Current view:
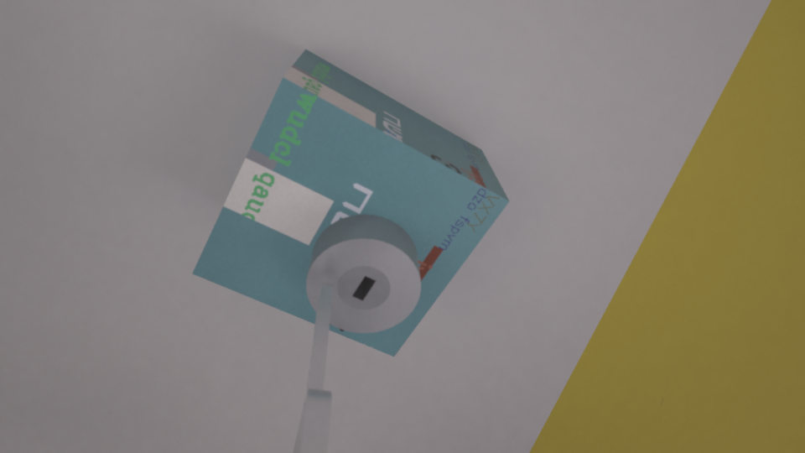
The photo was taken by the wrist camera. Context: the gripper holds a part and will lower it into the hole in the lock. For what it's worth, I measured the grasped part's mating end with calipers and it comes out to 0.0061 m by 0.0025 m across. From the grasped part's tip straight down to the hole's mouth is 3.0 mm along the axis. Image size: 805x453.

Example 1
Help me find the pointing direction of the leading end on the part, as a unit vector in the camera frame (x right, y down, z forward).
[-0.05, -0.58, 0.81]
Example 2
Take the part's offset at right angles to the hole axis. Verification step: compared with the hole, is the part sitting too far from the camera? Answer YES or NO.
NO
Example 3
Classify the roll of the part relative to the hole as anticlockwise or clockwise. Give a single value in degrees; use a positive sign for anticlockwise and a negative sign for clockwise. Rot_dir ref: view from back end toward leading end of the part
16
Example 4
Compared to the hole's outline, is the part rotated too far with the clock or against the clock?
against
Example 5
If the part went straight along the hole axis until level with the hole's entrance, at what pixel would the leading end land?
[327, 278]
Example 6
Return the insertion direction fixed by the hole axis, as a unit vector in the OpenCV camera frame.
[-0.04, -0.47, 0.88]
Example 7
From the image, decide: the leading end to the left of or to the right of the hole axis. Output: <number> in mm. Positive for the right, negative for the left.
-8.4
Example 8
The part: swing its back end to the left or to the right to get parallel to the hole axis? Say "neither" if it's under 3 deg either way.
neither
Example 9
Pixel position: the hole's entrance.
[363, 288]
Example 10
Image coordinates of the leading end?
[326, 286]
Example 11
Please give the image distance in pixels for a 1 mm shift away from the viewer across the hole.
3.6
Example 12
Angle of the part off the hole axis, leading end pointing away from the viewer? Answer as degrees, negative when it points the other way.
-7
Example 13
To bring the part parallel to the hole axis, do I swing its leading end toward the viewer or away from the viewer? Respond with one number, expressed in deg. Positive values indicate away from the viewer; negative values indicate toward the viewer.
7
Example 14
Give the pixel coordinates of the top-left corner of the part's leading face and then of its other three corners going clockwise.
[321, 282], [332, 284], [331, 290], [319, 288]
